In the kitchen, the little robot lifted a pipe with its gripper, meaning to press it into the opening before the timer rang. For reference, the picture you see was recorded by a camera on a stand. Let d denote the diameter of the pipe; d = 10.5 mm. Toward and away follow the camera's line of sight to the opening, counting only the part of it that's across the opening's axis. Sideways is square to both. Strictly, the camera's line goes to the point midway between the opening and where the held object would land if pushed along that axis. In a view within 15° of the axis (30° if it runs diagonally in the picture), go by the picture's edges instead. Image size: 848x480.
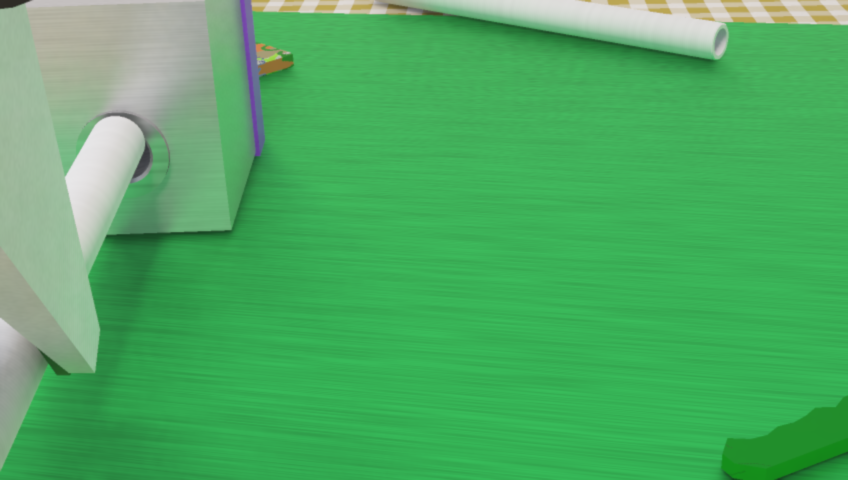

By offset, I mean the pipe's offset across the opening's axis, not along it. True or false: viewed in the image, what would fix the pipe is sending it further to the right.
True

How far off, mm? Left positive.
2 mm

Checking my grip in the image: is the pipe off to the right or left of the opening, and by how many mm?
Left, 2 mm

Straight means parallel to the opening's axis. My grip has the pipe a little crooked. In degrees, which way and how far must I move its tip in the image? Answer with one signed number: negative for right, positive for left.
-2°

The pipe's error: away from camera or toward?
Toward the camera.

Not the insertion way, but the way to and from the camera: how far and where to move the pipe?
3 mm farther from the camera
